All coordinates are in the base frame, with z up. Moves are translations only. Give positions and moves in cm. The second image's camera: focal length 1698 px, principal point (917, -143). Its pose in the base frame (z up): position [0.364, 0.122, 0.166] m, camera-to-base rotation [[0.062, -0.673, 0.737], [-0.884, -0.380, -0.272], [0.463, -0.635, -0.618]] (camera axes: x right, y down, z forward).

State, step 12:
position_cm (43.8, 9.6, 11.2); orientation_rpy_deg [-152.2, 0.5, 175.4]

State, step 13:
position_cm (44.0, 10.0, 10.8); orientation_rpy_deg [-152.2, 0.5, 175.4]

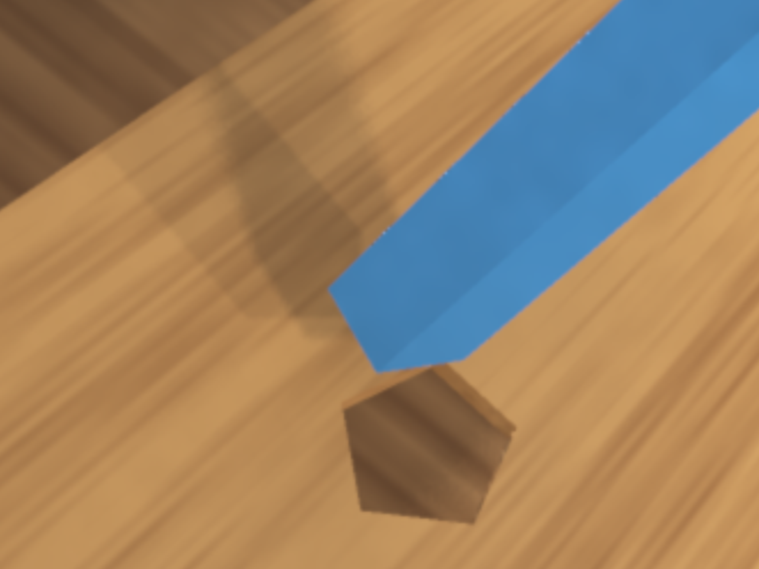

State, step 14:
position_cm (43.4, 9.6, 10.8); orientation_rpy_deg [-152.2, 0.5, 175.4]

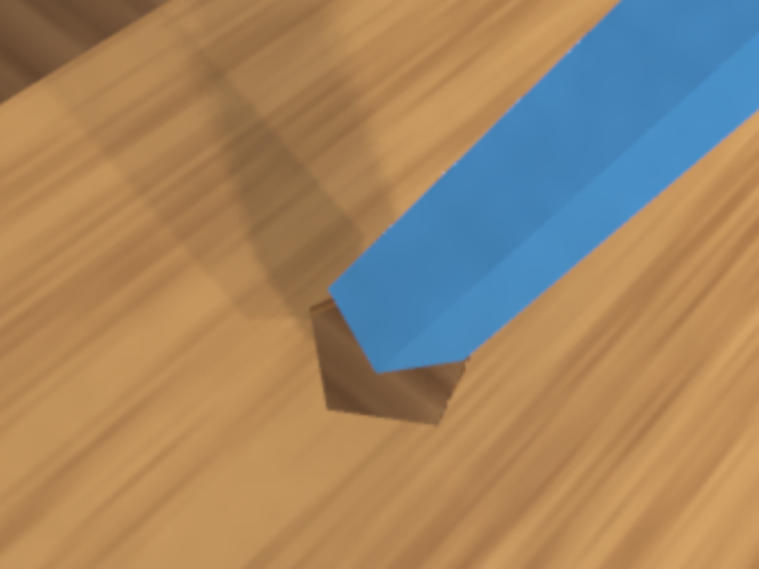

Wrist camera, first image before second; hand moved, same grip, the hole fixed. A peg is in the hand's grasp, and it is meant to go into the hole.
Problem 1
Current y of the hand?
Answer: 9.6 cm
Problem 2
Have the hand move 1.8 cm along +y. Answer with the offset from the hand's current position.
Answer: (0.0, 1.8, 0.0)
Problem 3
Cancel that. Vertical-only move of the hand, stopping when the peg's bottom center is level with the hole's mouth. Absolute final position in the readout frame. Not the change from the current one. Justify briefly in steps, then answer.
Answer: Now at (43.4, 9.6, 10.8)
Move by (0.0, 0.0, -0.7)
x: 43.4 + 0.0 = 43.4
y: 9.6 + 0.0 = 9.6
z: 10.8 - 0.7 = 10.1
Answer: (43.4, 9.6, 10.1)
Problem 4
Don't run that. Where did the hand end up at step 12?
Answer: (43.8, 9.6, 11.2)
